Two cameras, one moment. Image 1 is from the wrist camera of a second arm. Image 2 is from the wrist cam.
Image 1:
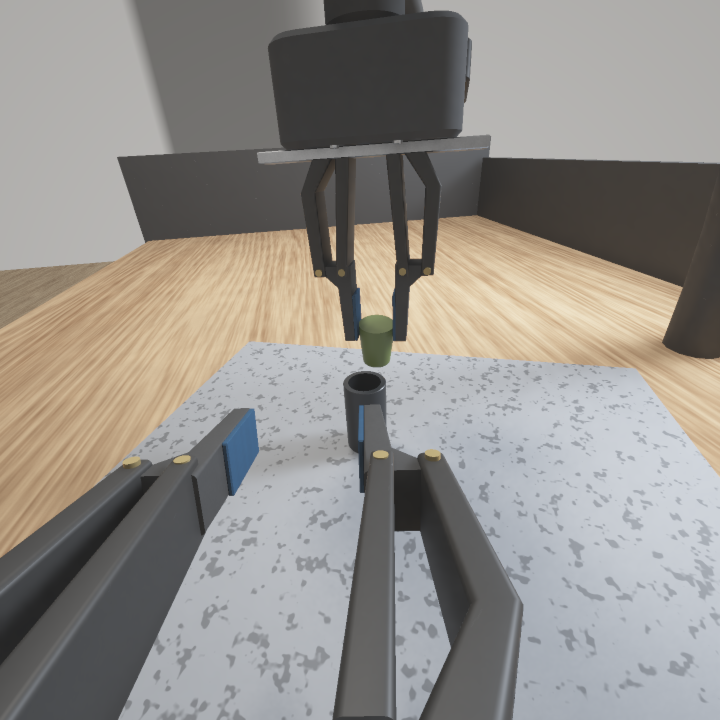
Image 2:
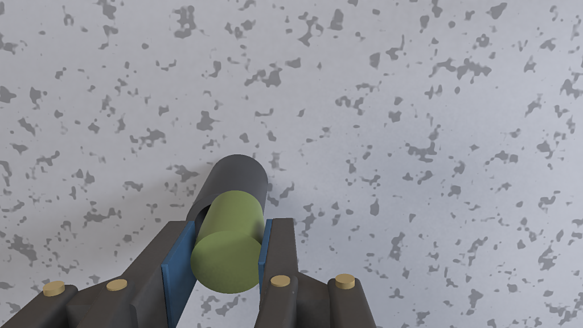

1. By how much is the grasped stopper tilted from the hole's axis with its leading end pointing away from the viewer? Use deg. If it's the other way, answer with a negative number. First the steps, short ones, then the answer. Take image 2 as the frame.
Leading end at x=236, y=213
30 mm back along its center line: x=229, y=260
If it were straight, that would be at x=225, y=251
The difference has a component of 8.7 px away from the viewer
At about 2.74 px/mm, that's 8.7 / 2.74 = 3.2 mm
Its rear end leans asin(3.2 / 30) = 6° that way, so its leading end points toward the viewer
Answer: -6
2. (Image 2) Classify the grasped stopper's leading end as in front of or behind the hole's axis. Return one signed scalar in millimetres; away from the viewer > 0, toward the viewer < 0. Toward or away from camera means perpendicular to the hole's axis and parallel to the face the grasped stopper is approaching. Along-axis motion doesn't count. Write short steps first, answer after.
Image 2: leading end at x=236, y=213, hole at x=222, y=229
Image 1: leading end at x=376, y=359, hole at x=364, y=381
Let g be the gap along the axis, d the offset away from image 2's camera, and s the offset to the right in image 2
s ≈ 3.2 mm
In image 2 it looks -7.2 mm out along the axis: 0.45 g + 0.89 d - 0.02 s = -7.2
In image 1 it looks 16.5 mm out along the axis: 0.84 g - 0.47 d - 0.28 s = 16.5
Solving: g = 12.6 mm, d = -14.4 mm
Answer: -14.4
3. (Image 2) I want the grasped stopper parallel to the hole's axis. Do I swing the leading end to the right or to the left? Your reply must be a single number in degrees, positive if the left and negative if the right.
-5
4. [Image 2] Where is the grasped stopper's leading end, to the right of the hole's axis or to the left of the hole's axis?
right
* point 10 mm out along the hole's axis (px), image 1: x=363, y=370
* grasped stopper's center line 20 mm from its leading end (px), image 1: x=376, y=337
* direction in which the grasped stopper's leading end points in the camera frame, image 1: [0.03, 0.79, 0.61]
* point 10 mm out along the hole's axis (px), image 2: x=219, y=240
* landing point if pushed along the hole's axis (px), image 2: x=239, y=201
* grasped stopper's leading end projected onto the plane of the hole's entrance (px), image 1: x=377, y=373
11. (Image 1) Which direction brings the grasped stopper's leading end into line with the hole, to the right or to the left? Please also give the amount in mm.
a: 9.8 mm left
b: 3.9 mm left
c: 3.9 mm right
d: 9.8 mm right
a
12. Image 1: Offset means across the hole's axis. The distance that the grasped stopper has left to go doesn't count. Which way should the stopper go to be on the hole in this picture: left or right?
left
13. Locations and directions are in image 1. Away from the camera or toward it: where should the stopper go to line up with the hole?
Toward it
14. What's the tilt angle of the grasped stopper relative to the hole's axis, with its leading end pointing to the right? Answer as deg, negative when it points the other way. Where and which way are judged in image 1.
-1
